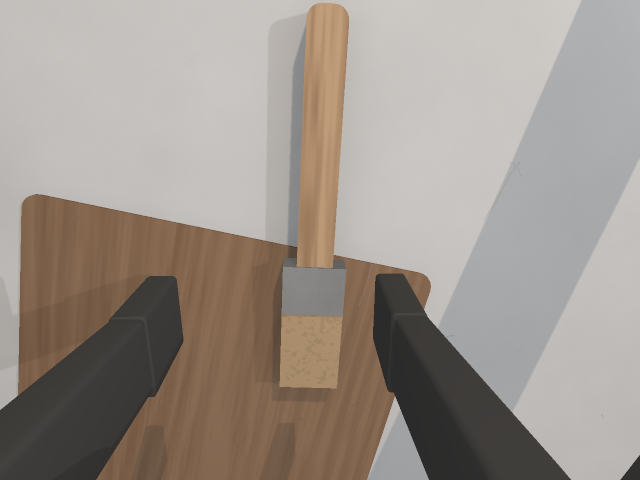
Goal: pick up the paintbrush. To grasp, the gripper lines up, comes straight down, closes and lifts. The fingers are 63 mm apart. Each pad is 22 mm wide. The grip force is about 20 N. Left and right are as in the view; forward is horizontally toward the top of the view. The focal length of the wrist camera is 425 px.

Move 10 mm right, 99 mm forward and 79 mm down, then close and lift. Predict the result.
It's held firmly, and lifts cleanly.

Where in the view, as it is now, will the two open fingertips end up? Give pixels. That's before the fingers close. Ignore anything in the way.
[232, 18] and [378, 19]

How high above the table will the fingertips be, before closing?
5 mm
